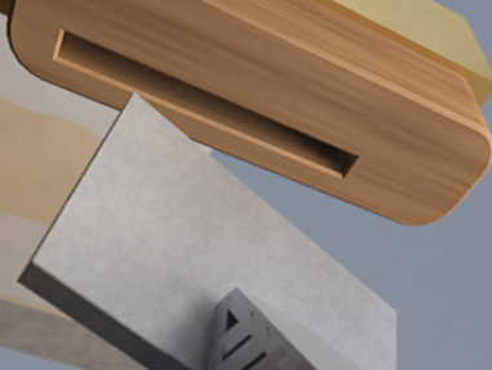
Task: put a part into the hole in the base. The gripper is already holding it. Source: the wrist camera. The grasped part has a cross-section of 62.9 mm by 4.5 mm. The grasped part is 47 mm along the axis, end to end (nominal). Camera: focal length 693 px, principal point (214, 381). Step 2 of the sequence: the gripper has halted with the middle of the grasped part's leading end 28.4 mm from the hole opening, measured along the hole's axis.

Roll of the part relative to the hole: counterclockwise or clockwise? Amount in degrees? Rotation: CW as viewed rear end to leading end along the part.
14° clockwise

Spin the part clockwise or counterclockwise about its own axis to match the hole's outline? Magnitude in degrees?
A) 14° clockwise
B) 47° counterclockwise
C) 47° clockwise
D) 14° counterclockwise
D

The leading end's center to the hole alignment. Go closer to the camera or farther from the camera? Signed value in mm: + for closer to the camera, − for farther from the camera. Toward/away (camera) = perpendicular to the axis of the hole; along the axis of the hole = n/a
+5.4

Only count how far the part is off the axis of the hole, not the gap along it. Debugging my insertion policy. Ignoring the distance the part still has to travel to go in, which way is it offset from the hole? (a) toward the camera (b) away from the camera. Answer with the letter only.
b

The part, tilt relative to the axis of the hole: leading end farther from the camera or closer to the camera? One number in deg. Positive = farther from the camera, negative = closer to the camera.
+6

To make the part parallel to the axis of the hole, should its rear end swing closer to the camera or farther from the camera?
farther

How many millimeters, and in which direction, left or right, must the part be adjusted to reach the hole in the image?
9.3 mm, left

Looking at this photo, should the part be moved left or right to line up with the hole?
It should be moved left.

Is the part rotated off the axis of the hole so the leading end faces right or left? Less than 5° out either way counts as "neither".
right

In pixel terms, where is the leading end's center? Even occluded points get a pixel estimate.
(268, 218)

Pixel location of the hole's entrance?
(214, 110)

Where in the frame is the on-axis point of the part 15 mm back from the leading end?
(257, 268)

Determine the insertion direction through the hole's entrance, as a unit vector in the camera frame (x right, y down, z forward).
[0.00, -0.78, 0.63]

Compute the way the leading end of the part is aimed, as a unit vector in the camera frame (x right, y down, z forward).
[0.18, -0.71, 0.68]

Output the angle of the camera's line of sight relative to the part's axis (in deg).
33

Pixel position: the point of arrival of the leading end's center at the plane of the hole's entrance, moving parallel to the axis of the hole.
(261, 131)

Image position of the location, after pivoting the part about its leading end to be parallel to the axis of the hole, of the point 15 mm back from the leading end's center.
(273, 275)

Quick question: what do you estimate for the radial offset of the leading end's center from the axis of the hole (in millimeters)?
10.8

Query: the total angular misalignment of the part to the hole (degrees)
12
